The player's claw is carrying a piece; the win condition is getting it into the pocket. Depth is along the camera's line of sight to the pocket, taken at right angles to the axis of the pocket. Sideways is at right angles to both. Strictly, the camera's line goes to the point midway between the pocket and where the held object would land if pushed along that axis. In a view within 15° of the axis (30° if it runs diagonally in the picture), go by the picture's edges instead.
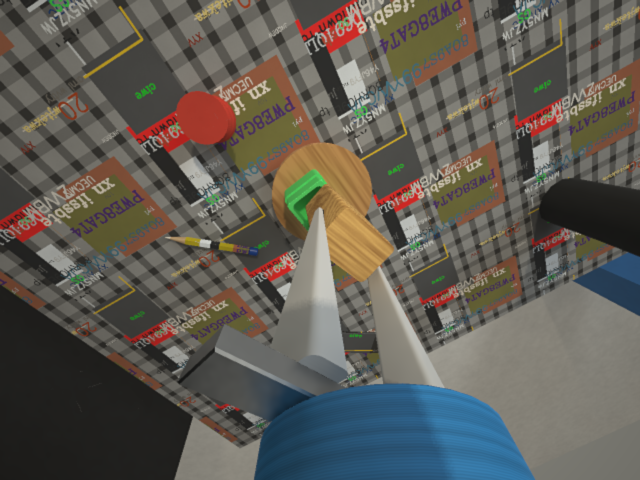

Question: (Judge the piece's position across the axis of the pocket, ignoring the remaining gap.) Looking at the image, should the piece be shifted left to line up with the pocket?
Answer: Yes
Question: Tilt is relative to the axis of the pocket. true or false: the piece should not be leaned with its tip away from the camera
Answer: true
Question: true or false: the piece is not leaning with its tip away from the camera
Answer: false
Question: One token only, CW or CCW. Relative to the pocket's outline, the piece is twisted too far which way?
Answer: CCW
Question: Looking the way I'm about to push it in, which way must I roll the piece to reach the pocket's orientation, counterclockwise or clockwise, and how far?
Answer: Clockwise, 12.5°.
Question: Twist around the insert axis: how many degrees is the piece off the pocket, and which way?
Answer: 12.5°, counterclockwise
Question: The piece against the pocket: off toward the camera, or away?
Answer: toward the camera
